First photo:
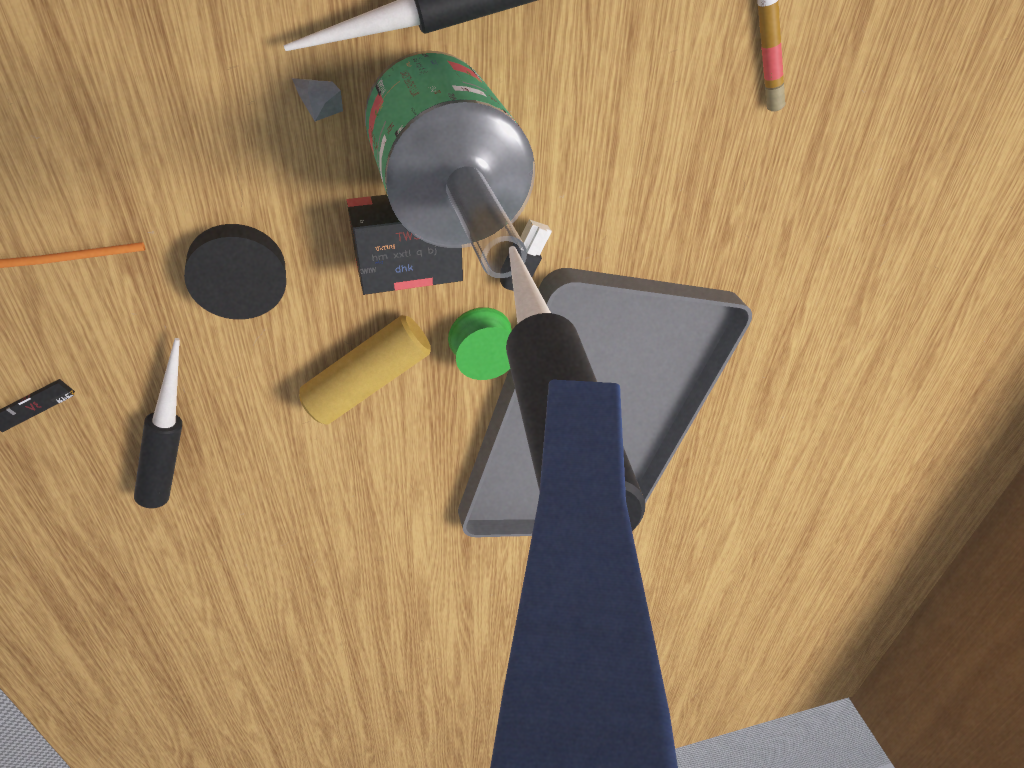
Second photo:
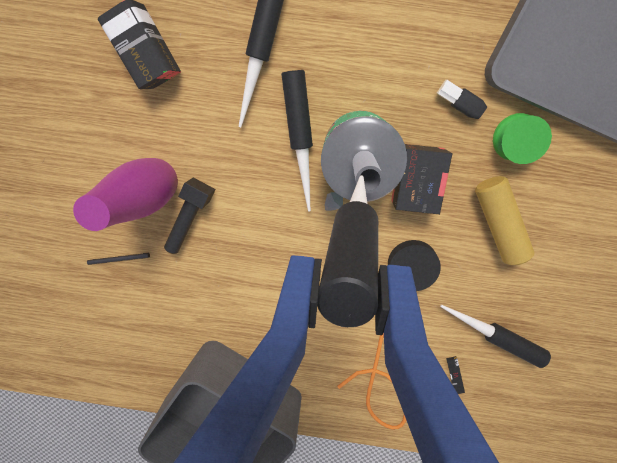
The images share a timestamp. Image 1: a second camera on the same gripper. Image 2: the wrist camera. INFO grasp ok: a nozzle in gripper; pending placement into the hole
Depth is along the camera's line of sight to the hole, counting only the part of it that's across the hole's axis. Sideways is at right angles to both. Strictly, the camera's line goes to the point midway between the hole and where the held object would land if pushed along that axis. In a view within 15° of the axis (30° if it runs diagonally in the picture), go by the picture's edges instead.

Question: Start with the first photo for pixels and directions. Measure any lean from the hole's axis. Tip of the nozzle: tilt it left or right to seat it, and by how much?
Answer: Left by 5°

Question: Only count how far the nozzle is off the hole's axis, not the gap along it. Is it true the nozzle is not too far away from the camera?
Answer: Yes

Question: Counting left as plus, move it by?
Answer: 3.5 mm

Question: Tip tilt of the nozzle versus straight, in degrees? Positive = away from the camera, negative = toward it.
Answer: +7°

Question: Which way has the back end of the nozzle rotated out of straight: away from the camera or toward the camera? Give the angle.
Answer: Toward the camera, 7°
